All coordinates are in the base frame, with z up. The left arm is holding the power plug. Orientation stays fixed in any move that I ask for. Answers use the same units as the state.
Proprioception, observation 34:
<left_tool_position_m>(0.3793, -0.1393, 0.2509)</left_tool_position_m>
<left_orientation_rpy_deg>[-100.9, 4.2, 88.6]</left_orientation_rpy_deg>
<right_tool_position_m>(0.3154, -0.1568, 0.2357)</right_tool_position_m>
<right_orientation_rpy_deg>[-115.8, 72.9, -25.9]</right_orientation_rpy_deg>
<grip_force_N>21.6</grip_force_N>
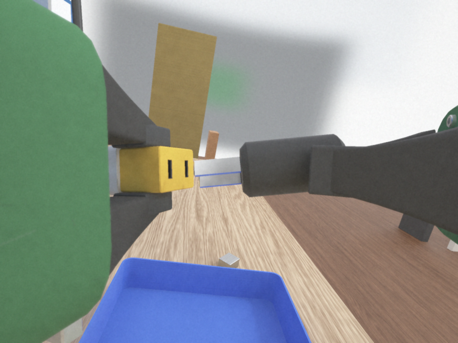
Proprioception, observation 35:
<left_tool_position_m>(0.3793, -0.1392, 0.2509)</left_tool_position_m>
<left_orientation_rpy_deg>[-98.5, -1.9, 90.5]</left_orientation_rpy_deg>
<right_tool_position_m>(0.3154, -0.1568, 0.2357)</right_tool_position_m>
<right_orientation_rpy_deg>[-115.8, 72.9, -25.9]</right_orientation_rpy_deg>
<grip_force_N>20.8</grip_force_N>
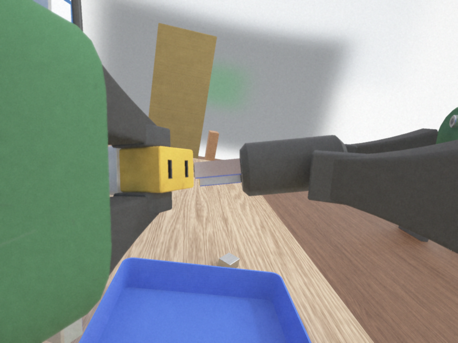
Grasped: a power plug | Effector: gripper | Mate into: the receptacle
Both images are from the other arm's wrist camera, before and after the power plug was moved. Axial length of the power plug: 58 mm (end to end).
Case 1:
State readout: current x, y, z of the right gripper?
(0.3154, -0.1568, 0.2357)
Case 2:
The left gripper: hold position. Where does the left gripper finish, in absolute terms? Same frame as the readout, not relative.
(0.3793, -0.1392, 0.2509)
